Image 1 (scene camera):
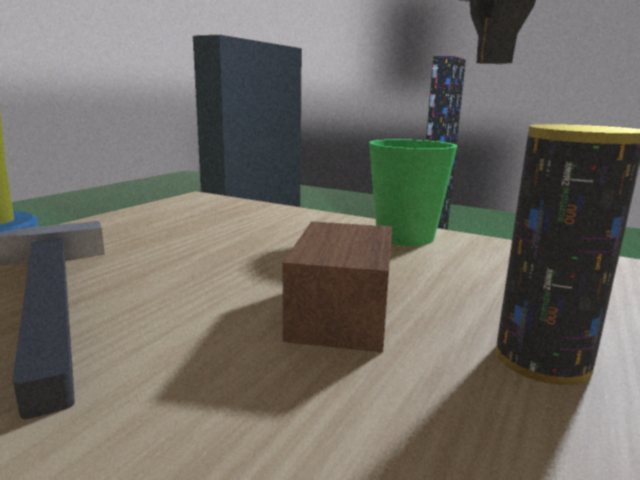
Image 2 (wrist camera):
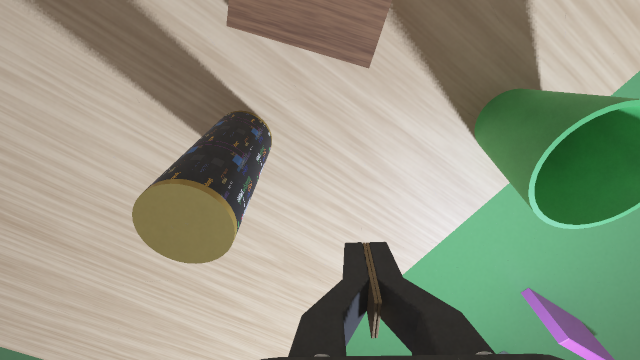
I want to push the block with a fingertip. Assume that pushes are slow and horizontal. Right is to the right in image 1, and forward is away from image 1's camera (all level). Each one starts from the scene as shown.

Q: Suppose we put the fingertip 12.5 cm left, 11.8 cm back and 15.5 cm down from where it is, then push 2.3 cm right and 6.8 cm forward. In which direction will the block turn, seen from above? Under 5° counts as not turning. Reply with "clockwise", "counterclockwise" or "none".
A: none

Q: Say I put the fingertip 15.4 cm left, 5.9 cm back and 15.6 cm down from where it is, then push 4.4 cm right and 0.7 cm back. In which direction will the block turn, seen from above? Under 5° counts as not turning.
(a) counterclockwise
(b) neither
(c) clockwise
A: a

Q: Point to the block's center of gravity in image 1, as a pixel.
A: (342, 278)

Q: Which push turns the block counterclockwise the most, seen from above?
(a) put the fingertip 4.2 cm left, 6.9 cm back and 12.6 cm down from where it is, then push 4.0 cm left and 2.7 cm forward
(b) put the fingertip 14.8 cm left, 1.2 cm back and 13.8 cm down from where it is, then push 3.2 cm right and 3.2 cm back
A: (b)

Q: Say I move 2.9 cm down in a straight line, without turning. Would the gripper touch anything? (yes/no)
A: no

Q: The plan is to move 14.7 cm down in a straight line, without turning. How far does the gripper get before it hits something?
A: All the way
